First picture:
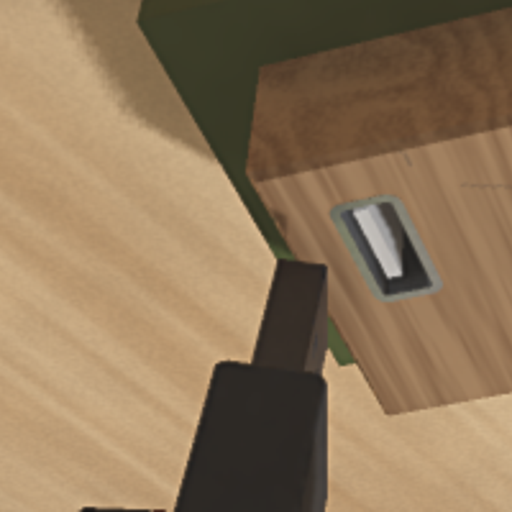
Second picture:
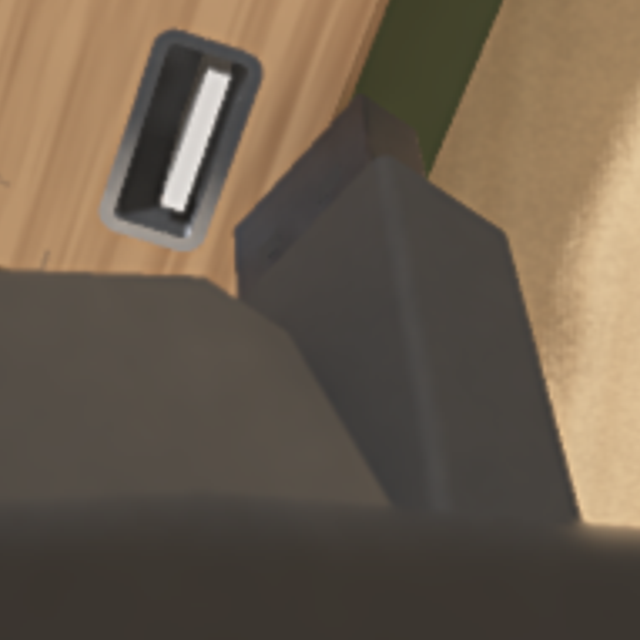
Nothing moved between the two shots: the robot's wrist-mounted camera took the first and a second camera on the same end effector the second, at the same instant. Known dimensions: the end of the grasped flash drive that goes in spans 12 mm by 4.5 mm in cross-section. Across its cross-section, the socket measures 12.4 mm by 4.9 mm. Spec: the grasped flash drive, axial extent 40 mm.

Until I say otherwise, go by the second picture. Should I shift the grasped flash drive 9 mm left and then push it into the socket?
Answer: Not yet. Swing the grasped flash drive's rear end 6° left and 4° closer to the camera, pivoting on its tip. Twist it 20° counterclockwise, as seen from its rear end. Then make that move, and push it straight in.
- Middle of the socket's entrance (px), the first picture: [387, 249]
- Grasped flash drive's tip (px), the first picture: [303, 302]
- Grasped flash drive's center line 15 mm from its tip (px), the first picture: [266, 462]
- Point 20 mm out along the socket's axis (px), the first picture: [380, 466]
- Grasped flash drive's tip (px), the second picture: [323, 180]
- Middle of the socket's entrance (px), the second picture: [179, 143]
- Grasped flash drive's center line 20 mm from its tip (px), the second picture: [350, 396]
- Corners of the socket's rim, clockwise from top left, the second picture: [170, 41], [250, 67], [188, 240], [111, 216]
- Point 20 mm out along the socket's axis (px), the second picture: [141, 323]
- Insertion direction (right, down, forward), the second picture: [0.00, -0.49, 0.87]
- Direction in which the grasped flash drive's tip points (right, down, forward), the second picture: [-0.09, -0.56, 0.82]
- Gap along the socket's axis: 2 mm
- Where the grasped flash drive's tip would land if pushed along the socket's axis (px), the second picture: [324, 161]
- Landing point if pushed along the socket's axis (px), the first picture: [305, 280]
